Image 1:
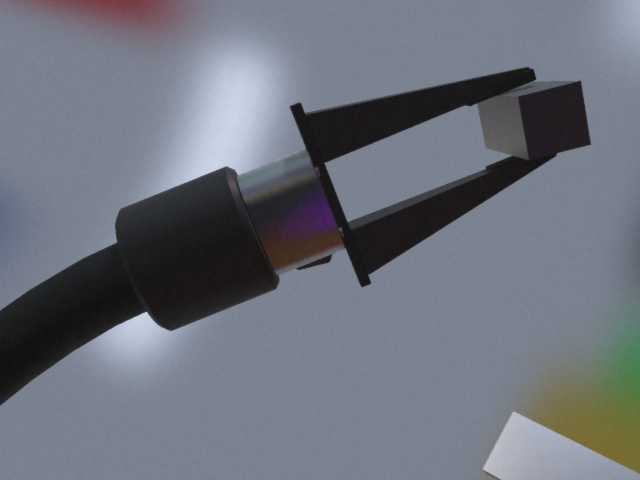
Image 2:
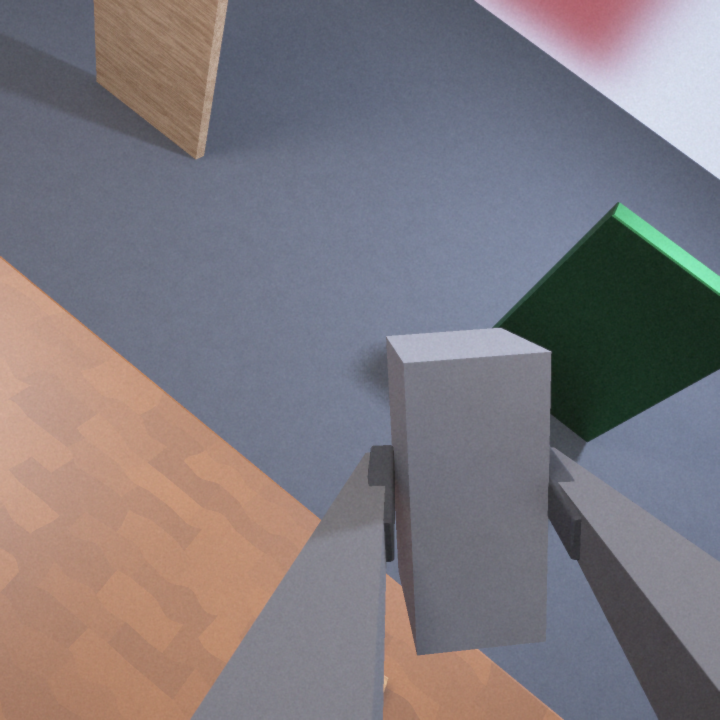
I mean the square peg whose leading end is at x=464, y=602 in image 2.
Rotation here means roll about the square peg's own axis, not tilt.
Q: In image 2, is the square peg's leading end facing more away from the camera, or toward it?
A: Away

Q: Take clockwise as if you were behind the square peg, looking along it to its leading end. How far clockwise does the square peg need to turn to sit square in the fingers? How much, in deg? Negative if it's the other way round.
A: 8
